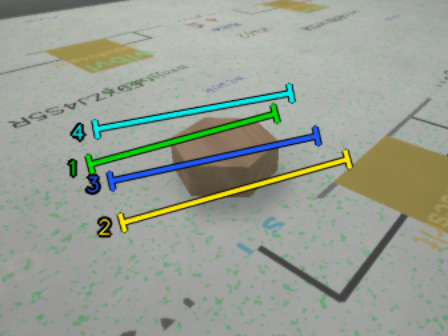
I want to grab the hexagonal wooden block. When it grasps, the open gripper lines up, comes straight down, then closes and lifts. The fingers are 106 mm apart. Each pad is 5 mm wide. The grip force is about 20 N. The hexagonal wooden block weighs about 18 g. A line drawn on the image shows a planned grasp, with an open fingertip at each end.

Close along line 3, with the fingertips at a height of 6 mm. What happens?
It's held firmly, and lifts cleanly.
